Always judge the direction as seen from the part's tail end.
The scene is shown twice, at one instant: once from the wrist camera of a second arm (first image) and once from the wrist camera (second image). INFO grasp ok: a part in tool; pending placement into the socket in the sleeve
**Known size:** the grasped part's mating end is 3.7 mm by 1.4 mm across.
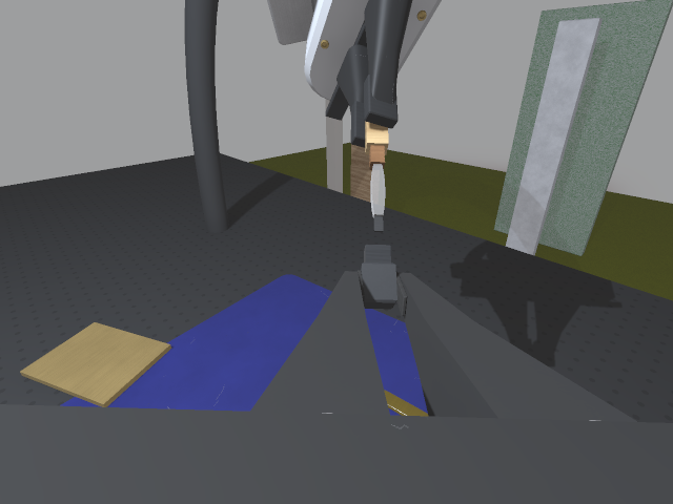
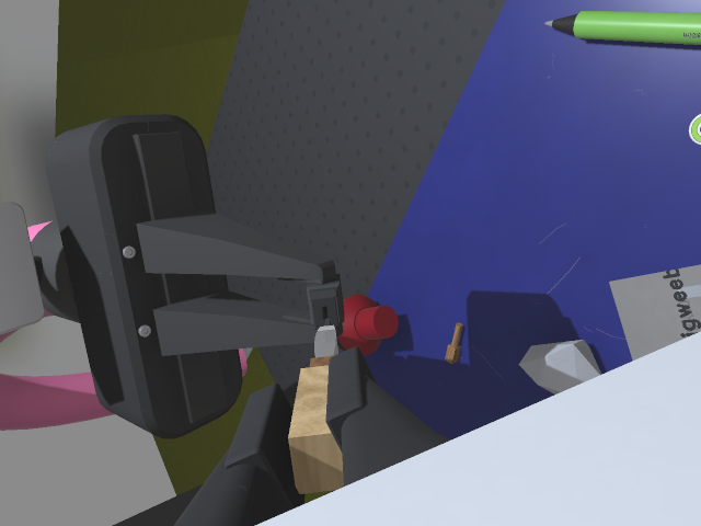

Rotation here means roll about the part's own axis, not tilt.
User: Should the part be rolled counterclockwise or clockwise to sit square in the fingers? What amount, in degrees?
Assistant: counterclockwise, 19°

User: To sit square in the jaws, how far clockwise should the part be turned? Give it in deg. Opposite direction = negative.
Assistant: -19
